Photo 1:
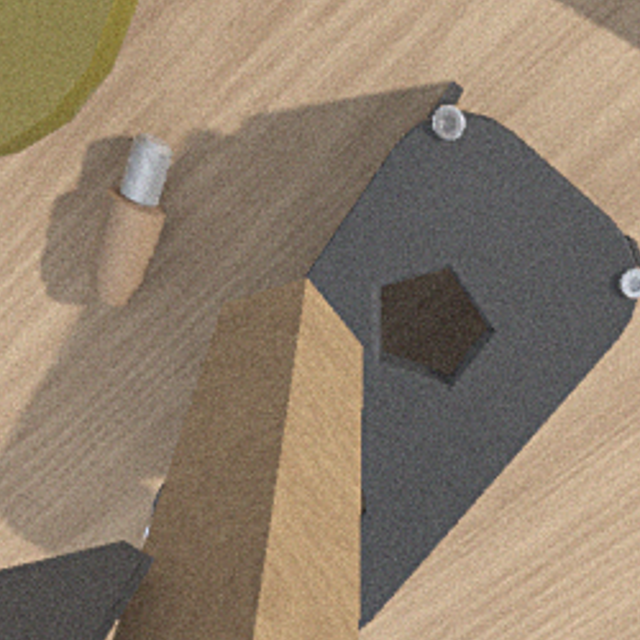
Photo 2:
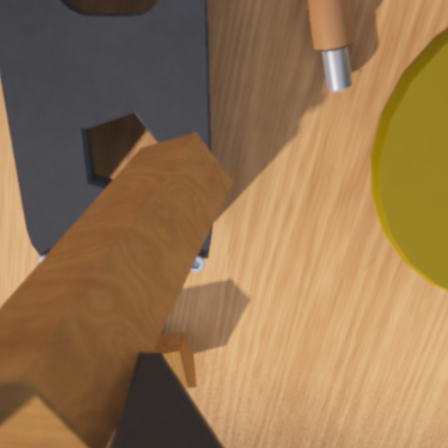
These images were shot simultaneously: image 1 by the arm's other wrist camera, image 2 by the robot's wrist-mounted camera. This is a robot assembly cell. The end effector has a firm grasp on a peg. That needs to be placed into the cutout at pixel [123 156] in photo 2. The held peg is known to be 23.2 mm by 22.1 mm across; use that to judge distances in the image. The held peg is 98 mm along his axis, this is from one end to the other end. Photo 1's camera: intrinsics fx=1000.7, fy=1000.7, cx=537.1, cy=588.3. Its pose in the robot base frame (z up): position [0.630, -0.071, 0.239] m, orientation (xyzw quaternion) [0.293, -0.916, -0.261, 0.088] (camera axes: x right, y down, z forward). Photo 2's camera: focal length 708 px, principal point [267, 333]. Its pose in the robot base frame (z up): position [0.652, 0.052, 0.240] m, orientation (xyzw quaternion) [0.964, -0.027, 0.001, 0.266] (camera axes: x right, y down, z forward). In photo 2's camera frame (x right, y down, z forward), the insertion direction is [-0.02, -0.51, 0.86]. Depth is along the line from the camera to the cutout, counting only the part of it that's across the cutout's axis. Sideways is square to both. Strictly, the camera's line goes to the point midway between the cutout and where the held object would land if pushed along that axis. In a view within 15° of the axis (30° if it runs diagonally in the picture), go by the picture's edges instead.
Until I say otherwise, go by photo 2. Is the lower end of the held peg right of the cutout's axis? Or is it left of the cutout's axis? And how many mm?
16.5 mm right
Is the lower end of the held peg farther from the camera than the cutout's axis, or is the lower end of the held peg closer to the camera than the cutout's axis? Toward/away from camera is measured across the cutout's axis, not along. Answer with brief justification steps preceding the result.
Photo 2: leading end at [183, 178], cutout at [123, 156]
Photo 1: leading end at [289, 344], cutout at [428, 328]
Let g be the gap along the axis, d the offset away from photo 2's camera, and s the offset to the right in photo 2
s ≈ 16.5 mm
In photo 2 it looks -2.7 mm out along the axis: 0.34 g + 0.94 d - 0.11 s = -2.7
In photo 1 it looks 9.4 mm out along the axis: 0.31 g - 0.66 d - 0.68 s = 9.4
Solving: g = 36.4 mm, d = -14.1 mm
Final answer: closer
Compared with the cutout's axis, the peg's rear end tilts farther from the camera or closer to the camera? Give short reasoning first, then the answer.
If it were straight, the peg would be seen about 19° from end-on
It's seen about 24° from end-on
Its rear end leans 24 - 19 = 5° farther from the camera, so its leading end points closer to the camera
Final answer: farther
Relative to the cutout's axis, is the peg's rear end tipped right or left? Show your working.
Leading end at [183, 178]
50 mm back along its center line: [122, 273]
If it were straight, that would be at [159, 267]
The difference has a component of 32.2 px left
At about 5.56 px/mm, that's 32.2 / 5.56 = 5.8 mm
Its rear end leans asin(5.8 / 50) = 7° that way, so its leading end points right
Final answer: left
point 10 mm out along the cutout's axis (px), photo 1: [423, 344]
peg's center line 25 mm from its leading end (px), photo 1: [278, 409]
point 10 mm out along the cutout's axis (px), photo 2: [117, 167]
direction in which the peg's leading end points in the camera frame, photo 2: [0.13, -0.53, 0.84]
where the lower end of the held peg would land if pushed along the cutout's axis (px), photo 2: [194, 137]
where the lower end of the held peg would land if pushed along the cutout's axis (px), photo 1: [326, 285]
